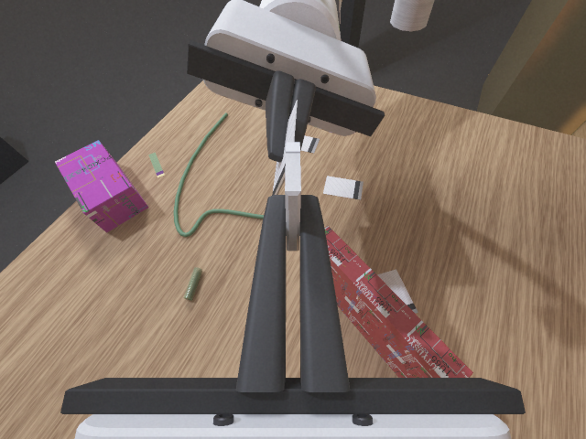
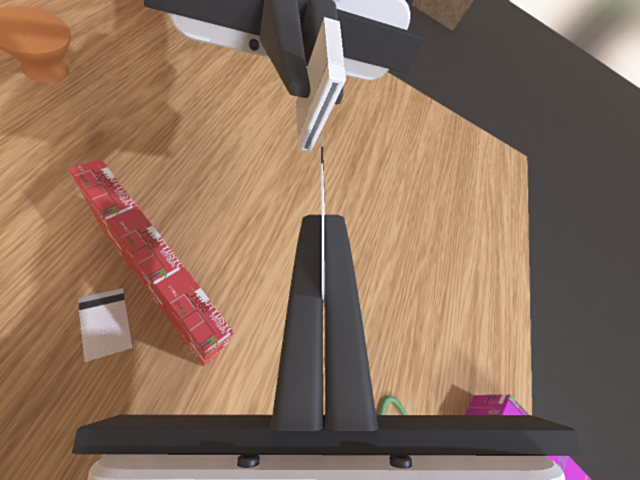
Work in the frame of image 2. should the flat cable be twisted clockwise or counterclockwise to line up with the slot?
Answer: clockwise

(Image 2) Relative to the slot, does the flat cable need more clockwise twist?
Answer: Yes.

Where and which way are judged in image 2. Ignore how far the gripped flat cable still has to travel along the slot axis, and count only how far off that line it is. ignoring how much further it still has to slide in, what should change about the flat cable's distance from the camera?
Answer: make it closer

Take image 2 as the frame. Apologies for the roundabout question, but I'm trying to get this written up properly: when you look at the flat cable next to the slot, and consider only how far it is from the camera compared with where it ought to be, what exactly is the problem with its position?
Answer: It's too far from the camera

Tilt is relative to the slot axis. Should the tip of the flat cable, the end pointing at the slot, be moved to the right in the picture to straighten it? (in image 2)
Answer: No

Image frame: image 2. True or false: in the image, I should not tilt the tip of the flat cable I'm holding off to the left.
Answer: False

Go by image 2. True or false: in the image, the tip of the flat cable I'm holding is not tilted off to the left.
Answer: True
